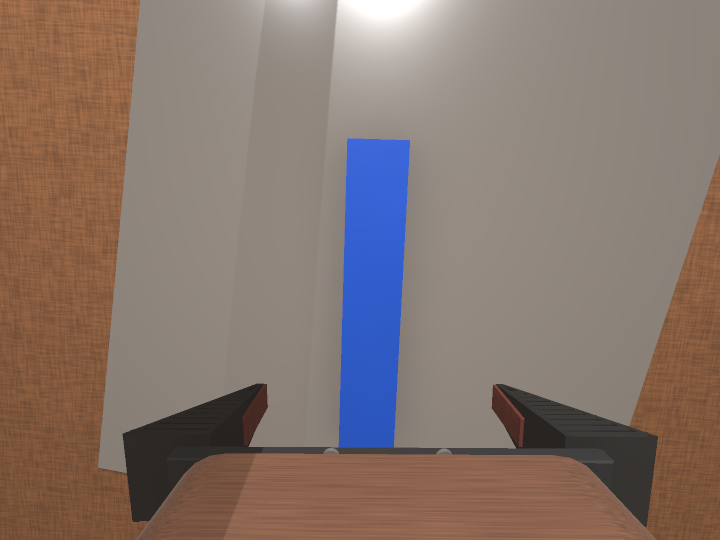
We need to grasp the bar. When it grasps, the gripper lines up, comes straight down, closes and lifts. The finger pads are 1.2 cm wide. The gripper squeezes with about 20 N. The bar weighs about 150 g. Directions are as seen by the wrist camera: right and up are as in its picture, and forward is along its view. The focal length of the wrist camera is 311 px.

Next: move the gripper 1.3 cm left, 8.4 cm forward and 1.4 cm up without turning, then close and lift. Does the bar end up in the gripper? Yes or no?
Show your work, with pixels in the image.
Open fingertips: (283, 331) and (427, 331)
Their height above the table: 0.8 cm
Way in: clear.
The fingers overlap it by 0.9 cm from their tips.
Width at the pads: 4.2 cm
Once gripped, the pads press on it about 5° from head-on.
Weight: about 150 g
Center of mass: (371, 304), 2.2 cm horizontally from the middle of where it's gripped
The pads can hold that.
Answer: Yes

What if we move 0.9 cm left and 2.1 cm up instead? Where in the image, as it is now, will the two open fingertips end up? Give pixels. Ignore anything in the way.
(249, 353) and (473, 353)

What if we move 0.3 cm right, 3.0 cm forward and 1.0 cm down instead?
(287, 391) and (475, 391)

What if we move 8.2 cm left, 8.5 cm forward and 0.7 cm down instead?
(193, 360) and (336, 360)

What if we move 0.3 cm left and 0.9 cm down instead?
(262, 413) and (486, 414)

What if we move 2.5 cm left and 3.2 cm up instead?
(215, 329) and (440, 329)

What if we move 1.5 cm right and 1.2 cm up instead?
(298, 371) and (523, 371)

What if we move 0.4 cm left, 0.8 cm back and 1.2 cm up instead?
(253, 376) and (490, 376)
